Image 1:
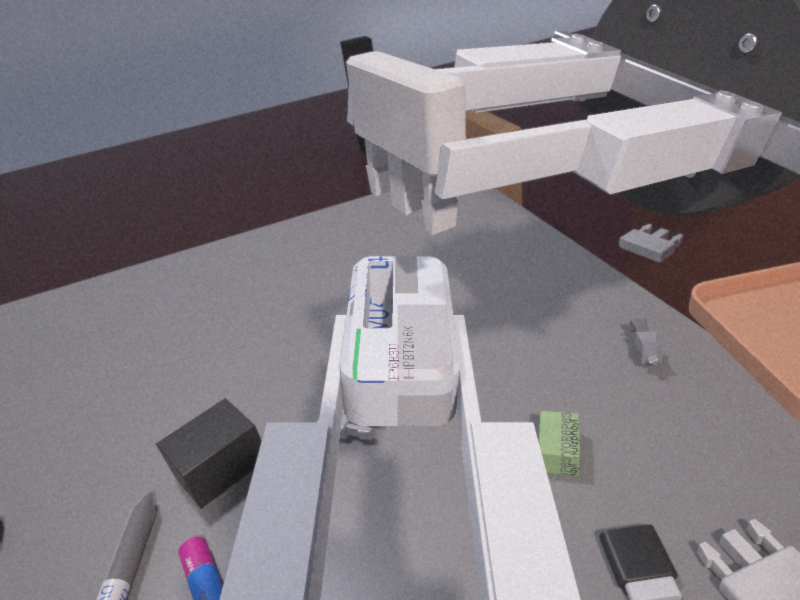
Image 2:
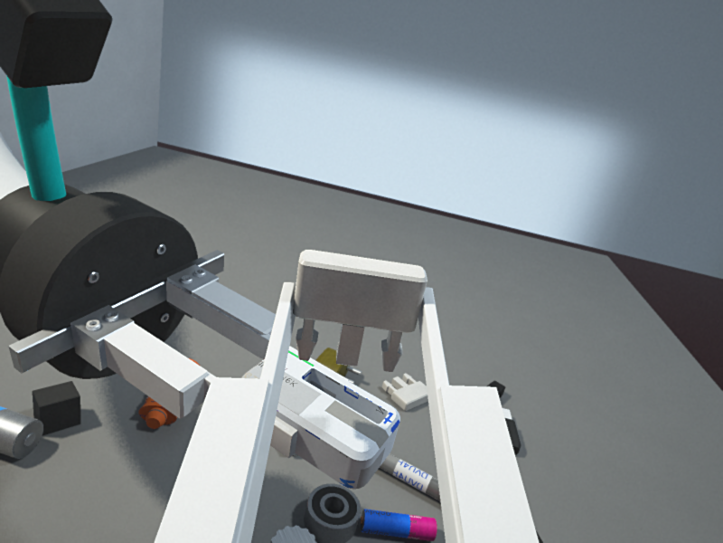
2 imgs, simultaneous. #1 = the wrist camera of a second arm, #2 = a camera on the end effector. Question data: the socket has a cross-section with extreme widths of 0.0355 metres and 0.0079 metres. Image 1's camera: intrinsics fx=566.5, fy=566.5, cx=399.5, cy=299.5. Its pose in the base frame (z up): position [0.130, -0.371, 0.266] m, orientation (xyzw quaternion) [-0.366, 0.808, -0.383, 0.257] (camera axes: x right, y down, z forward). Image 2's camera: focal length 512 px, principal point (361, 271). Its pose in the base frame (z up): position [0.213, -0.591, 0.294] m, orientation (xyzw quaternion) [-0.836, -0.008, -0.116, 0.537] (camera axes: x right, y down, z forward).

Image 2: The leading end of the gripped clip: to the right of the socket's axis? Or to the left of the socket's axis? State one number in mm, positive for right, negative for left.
-1.5
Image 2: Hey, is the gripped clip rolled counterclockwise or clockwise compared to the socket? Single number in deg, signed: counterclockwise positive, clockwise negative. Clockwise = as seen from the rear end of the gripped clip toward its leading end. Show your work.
Across its leading end, its midline runs from (299, 353) to (392, 365)
Matched to the socket, that would run from (308, 340) to (387, 380)
So it's rolled about 31° counterclockwise
Answer: 31
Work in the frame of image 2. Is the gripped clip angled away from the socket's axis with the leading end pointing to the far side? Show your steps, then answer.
Leading end at (346, 359)
30 mm back along its center line: (361, 280)
If it were straight, that would be at (360, 284)
The difference has a component of 4.8 px to the far side
At about 1.76 px/mm, that's 4.8 / 1.76 = 2.7 mm
Its rear end leans asin(2.7 / 30) = 5° that way, so its leading end points to the near side
Answer: no
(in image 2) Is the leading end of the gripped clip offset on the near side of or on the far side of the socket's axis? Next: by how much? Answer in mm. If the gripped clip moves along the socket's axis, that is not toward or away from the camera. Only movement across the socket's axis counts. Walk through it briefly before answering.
Image 2: leading end at (346, 359), socket at (344, 394)
Image 1: leading end at (410, 207), socket at (379, 291)
Let g be the gap along the axis, d the offset away from image 2's camera, and s the offset to the right in image 2
s ≈ -1.5 mm
In image 2 it looks 11.4 mm out along the axis: 0.71 g + 0.7 d = 11.4
In image 1 it looks 22.2 mm out along the axis: 0.84 g - 0.22 d + 0.5 s = 22.2
Solving: g = 25.0 mm, d = -9.0 mm
Answer: 9.0 mm to the near side
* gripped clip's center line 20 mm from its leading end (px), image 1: (405, 134)
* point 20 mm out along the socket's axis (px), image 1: (377, 228)
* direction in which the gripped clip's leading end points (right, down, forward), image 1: [0.08, 0.80, 0.59]
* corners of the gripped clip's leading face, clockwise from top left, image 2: (300, 346), (392, 358), (393, 372), (298, 359)
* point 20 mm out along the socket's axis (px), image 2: (352, 354)
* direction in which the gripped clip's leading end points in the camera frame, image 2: [-0.16, 0.88, 0.44]
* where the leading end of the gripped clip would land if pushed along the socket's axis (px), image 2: (336, 411)
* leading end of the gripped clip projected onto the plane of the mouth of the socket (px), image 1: (409, 286)
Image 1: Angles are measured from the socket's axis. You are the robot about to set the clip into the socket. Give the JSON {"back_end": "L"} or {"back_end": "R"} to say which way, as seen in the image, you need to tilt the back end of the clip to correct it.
{"back_end": "R"}
